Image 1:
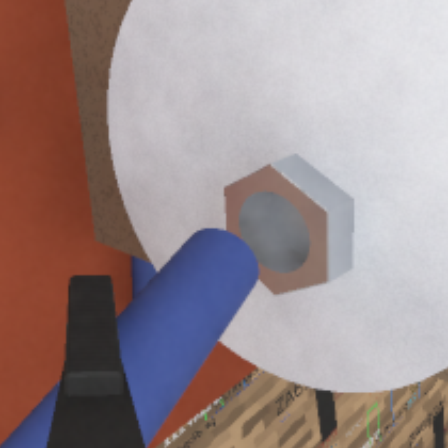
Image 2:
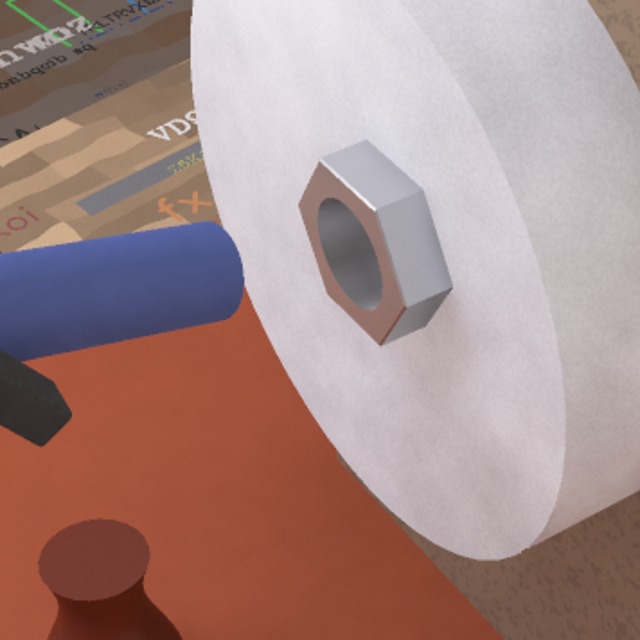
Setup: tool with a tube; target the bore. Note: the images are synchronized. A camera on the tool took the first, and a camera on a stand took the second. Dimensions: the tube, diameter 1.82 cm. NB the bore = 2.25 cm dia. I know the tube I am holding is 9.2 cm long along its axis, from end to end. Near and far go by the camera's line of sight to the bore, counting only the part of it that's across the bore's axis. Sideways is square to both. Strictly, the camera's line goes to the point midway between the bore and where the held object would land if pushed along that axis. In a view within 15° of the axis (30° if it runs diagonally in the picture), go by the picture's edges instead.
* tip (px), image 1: (220, 263)
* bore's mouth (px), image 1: (272, 232)
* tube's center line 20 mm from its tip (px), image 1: (182, 311)
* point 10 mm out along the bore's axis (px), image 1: (247, 244)
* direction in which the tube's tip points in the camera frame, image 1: [0.55, -0.42, 0.72]
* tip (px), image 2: (212, 271)
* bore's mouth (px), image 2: (349, 254)
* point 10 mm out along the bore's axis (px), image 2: (303, 273)
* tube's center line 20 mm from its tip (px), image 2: (120, 287)
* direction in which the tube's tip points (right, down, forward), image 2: [0.70, -0.19, 0.69]
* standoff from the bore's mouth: 27.0 mm
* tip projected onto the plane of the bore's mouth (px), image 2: (339, 218)
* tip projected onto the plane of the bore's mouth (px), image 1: (293, 227)

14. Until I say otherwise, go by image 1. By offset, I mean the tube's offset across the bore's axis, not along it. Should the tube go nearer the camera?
No

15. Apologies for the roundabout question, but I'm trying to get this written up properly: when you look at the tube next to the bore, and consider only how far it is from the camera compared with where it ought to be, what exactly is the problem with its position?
It's too close to the camera

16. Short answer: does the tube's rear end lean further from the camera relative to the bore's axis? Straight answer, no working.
no

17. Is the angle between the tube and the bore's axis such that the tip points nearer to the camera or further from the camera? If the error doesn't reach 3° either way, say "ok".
further

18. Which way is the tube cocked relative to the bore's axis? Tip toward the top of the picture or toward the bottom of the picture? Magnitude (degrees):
16° up
